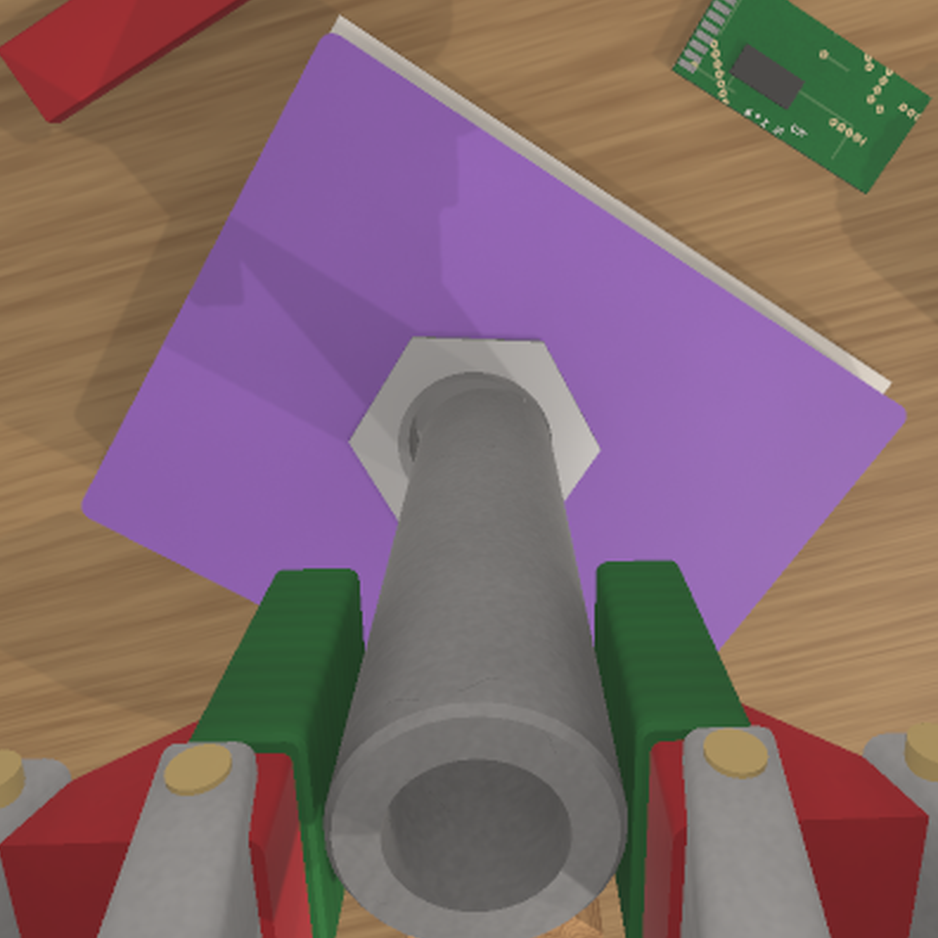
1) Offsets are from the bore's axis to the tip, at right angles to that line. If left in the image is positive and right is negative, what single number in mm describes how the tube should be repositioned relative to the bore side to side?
+2.1 mm
